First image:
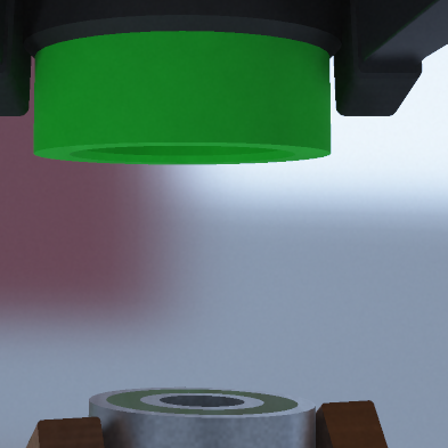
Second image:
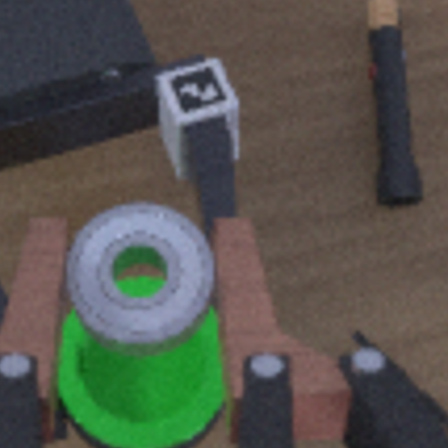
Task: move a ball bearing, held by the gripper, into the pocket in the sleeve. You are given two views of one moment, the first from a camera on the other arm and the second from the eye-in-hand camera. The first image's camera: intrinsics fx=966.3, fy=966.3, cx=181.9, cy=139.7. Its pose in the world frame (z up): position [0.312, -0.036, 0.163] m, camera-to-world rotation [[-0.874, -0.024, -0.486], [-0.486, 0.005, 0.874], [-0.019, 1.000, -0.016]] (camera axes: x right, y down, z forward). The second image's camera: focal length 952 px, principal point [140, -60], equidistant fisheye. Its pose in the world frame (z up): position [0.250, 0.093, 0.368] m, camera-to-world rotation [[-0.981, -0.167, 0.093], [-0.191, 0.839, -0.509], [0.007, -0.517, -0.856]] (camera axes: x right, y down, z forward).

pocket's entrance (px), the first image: [182, 155]
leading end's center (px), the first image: [202, 400]
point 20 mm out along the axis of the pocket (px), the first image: [182, 313]
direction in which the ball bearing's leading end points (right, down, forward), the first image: [0.02, -0.99, 0.13]
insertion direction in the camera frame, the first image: [0.00, -1.00, 0.09]
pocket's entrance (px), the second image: [143, 360]
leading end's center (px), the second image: [141, 289]
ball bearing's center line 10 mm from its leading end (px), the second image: [139, 273]
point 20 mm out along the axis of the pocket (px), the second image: [143, 342]
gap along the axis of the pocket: 29.3 mm
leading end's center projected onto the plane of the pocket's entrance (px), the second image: [141, 322]
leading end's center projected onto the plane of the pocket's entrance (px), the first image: [201, 150]

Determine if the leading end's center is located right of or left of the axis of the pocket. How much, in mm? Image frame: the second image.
left, 0.3 mm

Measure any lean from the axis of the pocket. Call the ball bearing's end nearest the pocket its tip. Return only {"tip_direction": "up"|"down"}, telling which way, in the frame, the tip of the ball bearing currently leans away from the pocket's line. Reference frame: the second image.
{"tip_direction": "down"}

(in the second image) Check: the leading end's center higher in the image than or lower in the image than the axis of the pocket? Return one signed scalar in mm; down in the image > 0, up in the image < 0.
-8.4

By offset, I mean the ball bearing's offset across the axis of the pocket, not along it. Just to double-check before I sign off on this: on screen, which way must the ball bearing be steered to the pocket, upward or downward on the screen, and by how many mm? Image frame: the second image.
Downward, 8.4 mm

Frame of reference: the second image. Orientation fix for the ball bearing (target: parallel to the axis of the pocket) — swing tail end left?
no

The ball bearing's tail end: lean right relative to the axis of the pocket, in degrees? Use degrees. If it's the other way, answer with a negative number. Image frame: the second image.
-2
